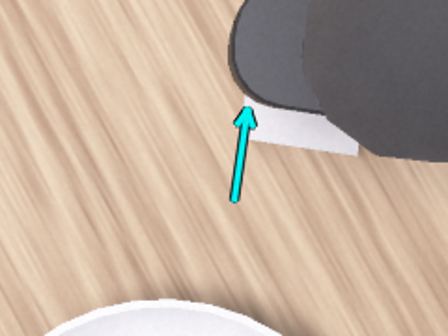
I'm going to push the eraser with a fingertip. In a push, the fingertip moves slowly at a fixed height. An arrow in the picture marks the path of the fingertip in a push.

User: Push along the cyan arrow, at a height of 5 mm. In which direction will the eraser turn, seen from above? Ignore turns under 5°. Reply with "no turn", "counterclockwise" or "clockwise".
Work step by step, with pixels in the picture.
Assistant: The push goes from (234, 199) to (247, 110).
In the picture, it goes mostly up.
The center of mass is at (300, 123).
The push's line passes left of the center of mass.
Pushing up, left of the center of mass, turns it clockwise.
Answer: clockwise
